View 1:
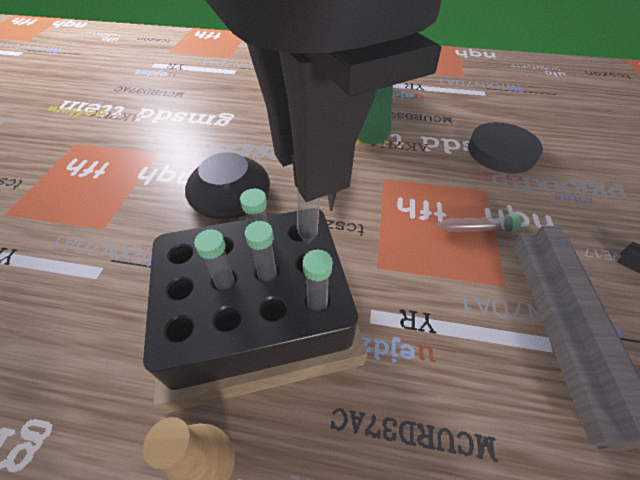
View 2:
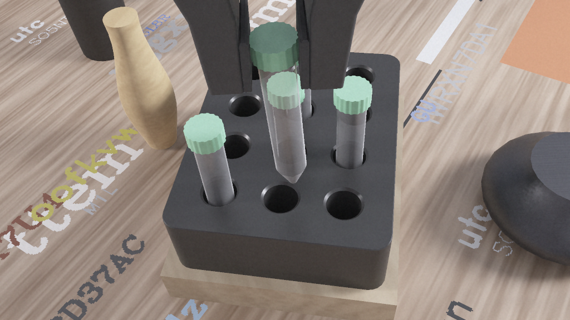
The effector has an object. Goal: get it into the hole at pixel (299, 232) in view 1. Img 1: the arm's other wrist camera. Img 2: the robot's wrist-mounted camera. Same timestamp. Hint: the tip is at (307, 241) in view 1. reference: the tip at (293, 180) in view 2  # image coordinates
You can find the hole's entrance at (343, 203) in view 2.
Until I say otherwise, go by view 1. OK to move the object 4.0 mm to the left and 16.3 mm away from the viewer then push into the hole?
Not yet. Tilt the object's top 2 degrees to the left, pivoting on its tip. Then make that move, and slide it straight in.
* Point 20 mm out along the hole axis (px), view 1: (298, 207)
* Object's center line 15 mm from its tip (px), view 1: (308, 223)
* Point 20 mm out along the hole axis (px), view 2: (345, 166)
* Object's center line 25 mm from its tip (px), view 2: (286, 129)
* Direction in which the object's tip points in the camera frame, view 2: [0.10, 0.61, 0.78]
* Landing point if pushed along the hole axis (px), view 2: (294, 201)
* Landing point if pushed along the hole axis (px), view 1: (307, 255)

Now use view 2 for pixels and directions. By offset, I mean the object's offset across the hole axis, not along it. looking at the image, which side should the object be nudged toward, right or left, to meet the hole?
right

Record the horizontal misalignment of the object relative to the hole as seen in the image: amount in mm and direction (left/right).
16.7 mm left
